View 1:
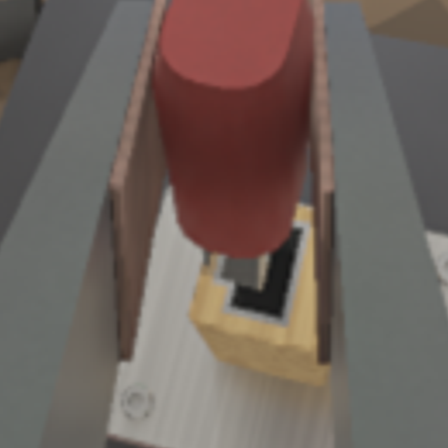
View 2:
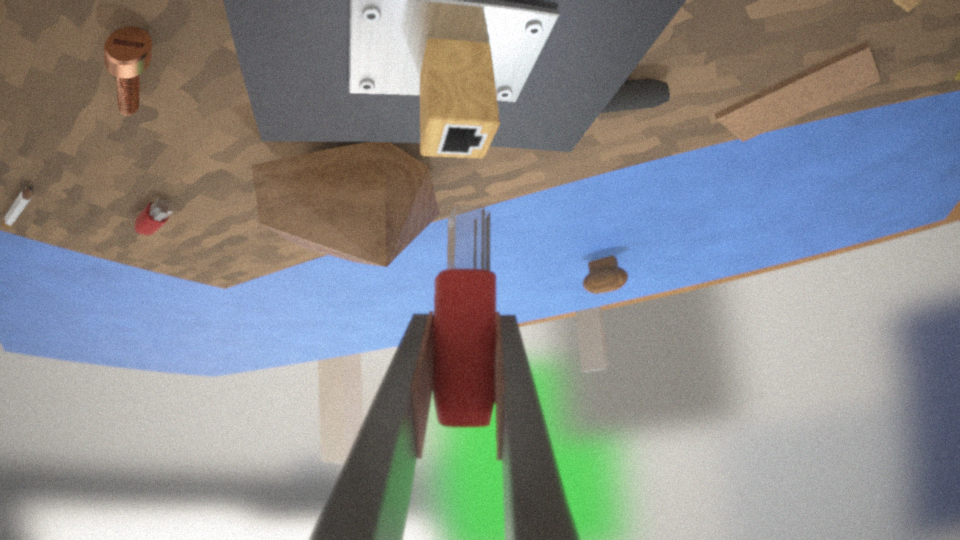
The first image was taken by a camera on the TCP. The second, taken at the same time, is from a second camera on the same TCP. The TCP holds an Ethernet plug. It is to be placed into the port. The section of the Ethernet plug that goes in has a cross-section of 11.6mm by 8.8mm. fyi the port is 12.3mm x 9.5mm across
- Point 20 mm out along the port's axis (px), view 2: (463, 211)
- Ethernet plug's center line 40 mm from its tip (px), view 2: (463, 384)
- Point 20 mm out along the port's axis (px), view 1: (252, 224)
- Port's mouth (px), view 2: (458, 140)
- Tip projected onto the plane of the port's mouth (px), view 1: (262, 280)
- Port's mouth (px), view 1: (267, 267)
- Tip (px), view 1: (246, 236)

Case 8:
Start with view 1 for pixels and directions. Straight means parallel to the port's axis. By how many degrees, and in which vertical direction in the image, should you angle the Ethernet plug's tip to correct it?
6° up

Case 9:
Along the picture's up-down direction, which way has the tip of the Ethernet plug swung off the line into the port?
Downward
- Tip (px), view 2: (465, 212)

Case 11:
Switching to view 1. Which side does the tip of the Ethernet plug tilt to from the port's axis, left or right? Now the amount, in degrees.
Left, 5°

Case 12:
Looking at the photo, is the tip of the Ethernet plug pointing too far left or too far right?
It's pointing too far left.

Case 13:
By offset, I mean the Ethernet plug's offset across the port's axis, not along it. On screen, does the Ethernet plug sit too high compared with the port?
No

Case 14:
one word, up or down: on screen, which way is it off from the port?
down
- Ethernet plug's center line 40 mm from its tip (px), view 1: (235, 66)
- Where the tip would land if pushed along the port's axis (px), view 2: (460, 136)
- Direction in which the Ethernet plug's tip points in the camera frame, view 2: [0.01, -0.98, 0.18]
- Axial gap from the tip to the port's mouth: 21.1 mm
